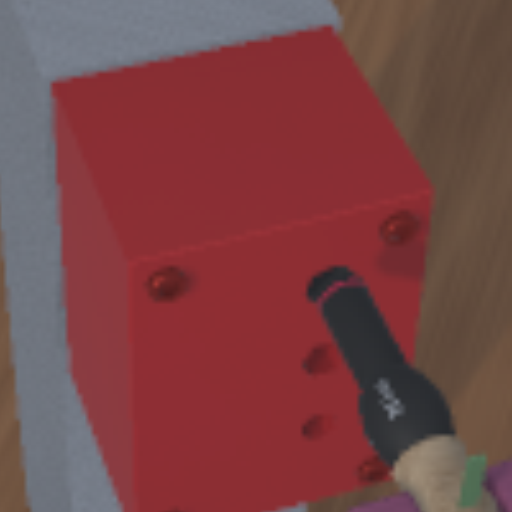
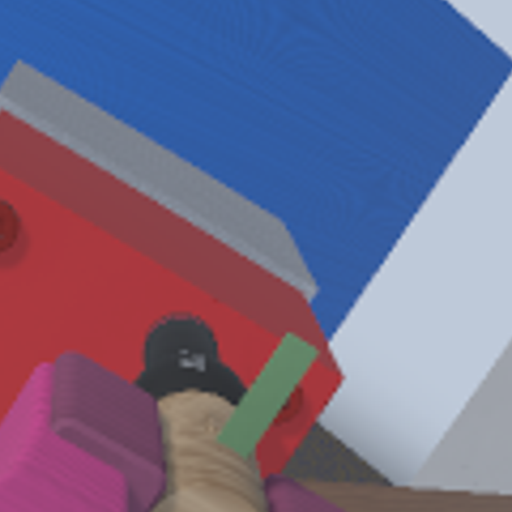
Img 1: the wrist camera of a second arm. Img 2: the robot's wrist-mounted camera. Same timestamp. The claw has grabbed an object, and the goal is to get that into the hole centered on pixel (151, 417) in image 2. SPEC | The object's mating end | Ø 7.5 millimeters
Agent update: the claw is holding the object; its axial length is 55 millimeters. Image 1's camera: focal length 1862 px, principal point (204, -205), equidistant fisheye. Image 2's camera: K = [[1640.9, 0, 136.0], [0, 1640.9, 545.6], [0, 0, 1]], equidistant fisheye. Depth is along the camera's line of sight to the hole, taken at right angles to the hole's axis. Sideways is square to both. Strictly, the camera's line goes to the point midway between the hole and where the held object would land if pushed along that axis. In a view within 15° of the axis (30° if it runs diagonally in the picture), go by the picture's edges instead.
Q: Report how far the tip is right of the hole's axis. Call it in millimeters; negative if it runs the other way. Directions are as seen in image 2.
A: 3.8

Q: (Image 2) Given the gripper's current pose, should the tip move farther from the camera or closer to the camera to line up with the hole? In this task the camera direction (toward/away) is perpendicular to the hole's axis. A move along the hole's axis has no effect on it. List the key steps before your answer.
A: Image 2: tip at (180, 347), hole at (151, 417)
Image 1: tip at (338, 290), hole at (330, 285)
Let g be the gap along the axis, d the offset away from image 2's camera, and s the offset to the right in image 2
s ≈ 3.8 mm
In image 2 it looks -6.9 mm out along the axis: 0.3 g + 0.95 d - 0.03 s = -6.9
In image 1 it looks 1.1 mm out along the axis: 0.78 g + 0.6 d - 0.18 s = 1.1
Solving: g = 10.3 mm, d = -10.4 mm
So: Farther
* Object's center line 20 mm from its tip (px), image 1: (392, 392)
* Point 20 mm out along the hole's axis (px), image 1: (381, 380)
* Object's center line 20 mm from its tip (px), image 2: (186, 405)
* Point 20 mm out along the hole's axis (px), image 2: (155, 479)
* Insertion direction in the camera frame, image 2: [-0.01, -0.38, 0.93]
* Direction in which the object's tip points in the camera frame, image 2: [0.00, -0.37, 0.93]
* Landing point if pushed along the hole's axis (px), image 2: (176, 322)
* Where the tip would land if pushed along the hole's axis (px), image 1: (312, 241)
